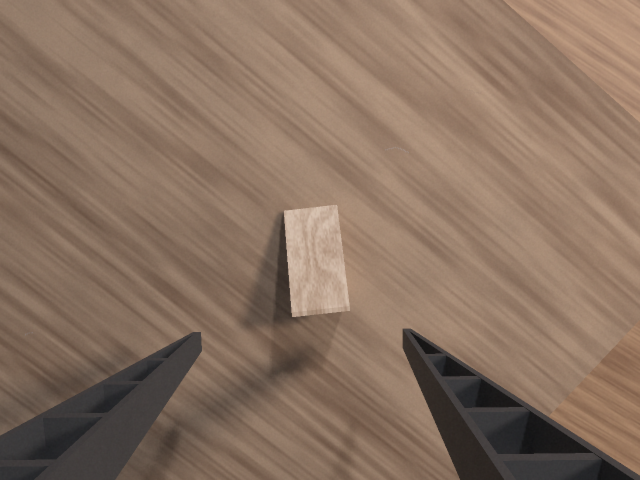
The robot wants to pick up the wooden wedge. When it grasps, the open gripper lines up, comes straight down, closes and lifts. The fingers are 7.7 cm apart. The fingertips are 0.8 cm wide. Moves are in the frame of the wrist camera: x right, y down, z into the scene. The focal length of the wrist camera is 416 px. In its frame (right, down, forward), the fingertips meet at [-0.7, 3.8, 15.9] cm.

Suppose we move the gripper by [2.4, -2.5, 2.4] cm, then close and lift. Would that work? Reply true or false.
true
